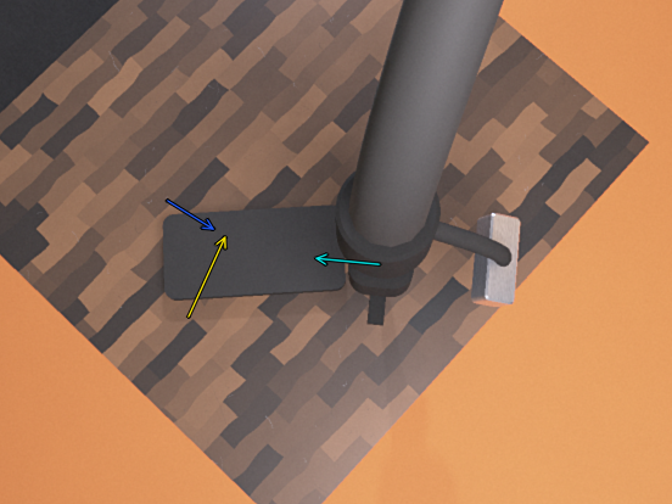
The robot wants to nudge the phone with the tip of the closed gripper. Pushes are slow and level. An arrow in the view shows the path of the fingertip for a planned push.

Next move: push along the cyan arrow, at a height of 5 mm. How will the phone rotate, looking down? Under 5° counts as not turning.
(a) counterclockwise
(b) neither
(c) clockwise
b
